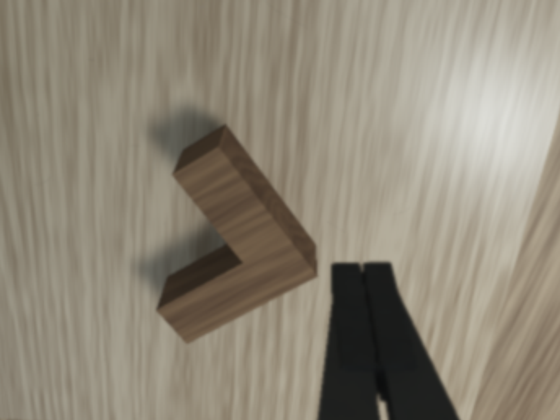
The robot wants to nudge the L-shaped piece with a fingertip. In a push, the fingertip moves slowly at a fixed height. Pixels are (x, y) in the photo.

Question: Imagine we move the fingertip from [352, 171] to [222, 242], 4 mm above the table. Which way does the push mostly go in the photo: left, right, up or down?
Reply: left

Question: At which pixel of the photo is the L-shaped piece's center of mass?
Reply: [236, 242]

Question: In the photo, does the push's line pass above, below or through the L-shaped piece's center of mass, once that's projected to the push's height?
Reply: Through it

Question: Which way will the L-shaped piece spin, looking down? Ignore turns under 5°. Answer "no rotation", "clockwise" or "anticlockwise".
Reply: no rotation
